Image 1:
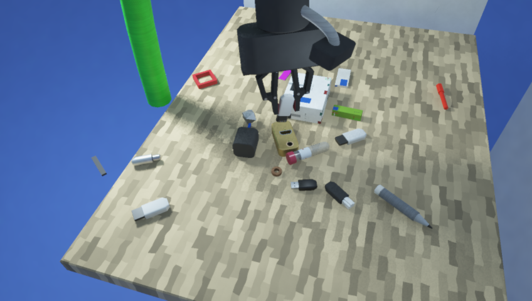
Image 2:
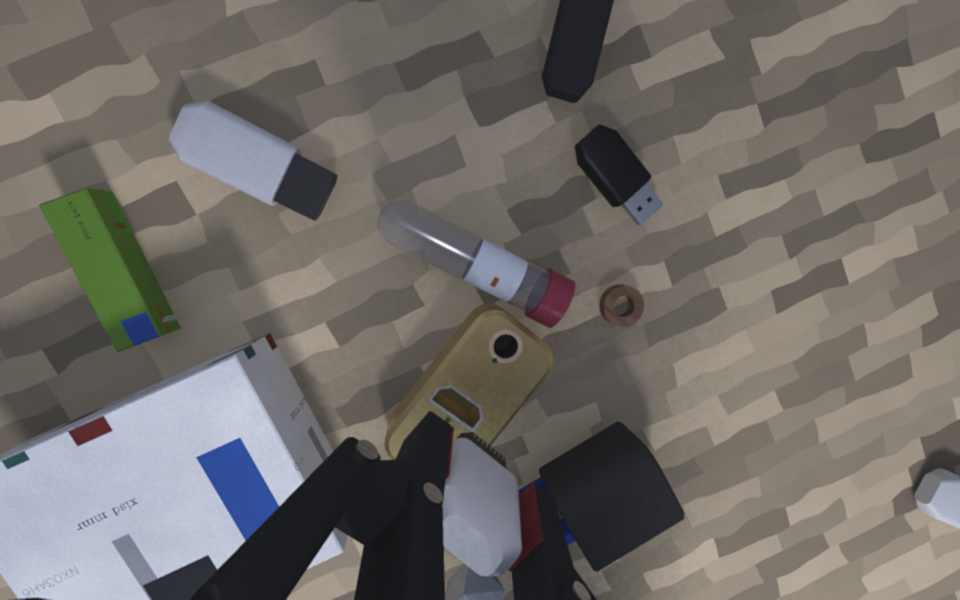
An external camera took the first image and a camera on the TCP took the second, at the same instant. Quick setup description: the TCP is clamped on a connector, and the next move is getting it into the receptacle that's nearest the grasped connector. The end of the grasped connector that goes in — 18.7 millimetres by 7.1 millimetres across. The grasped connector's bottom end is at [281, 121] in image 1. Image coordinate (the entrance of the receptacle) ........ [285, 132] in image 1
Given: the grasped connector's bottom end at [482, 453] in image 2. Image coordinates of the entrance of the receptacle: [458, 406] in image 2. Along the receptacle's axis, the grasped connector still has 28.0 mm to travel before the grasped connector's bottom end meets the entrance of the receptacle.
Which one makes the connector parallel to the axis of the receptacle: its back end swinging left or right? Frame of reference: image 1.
left

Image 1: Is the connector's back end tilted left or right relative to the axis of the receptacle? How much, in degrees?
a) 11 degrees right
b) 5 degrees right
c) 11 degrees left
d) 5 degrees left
a

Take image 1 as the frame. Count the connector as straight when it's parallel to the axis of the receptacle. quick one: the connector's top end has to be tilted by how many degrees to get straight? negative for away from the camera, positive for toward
+4°

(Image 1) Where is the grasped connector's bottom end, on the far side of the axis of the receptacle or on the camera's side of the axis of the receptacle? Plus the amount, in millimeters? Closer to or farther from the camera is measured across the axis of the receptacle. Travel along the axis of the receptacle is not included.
1.0 mm to the camera's side

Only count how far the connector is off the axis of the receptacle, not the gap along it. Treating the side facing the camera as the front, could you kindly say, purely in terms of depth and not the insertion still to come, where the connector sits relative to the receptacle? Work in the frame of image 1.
In front of it
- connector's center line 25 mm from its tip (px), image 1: [284, 109]
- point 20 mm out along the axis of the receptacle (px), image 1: [285, 124]
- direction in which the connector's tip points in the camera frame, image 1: [-0.17, 0.71, 0.68]
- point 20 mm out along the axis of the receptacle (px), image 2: [463, 427]
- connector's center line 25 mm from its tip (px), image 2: [477, 485]
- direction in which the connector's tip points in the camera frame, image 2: [0.05, -0.02, 1.00]
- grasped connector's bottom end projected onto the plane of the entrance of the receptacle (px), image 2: [473, 419]
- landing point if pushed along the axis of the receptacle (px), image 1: [281, 132]

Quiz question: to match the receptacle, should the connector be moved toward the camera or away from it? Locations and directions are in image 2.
Toward it

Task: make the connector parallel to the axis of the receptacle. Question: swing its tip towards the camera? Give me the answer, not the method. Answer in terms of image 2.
yes

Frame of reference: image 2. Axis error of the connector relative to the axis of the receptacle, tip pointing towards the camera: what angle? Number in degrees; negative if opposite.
-9
